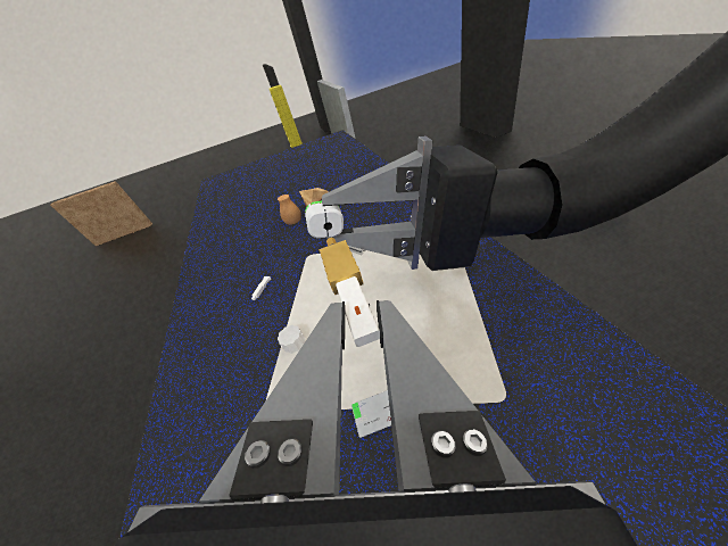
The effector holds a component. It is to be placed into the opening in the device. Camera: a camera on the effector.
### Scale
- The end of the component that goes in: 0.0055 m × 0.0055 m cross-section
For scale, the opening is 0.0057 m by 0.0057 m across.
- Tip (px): (331, 241)
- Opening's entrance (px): (327, 226)
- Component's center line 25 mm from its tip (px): (338, 261)
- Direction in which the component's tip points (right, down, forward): [-0.27, -0.54, 0.80]
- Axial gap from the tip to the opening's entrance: 27 mm
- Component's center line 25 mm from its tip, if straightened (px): (337, 263)
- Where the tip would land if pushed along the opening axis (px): (325, 222)
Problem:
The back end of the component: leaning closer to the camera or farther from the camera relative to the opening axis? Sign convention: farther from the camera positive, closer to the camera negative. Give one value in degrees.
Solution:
-2
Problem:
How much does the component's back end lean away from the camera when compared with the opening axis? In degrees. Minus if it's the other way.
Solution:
-2
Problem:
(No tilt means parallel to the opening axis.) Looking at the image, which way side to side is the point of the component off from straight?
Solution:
Left
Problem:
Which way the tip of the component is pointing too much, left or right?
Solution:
It points too much to the left.
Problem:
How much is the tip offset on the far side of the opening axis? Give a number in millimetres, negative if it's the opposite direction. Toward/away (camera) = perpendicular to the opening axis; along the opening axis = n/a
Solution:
-3
